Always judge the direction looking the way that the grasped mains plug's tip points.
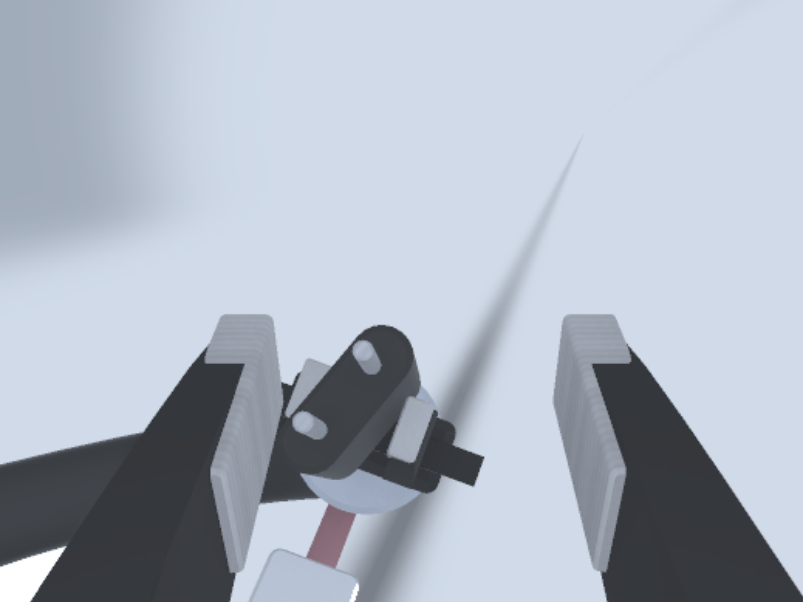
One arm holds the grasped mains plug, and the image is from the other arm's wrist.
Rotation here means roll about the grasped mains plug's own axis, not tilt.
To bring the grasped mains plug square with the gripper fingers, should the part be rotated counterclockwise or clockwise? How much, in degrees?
19.3° clockwise
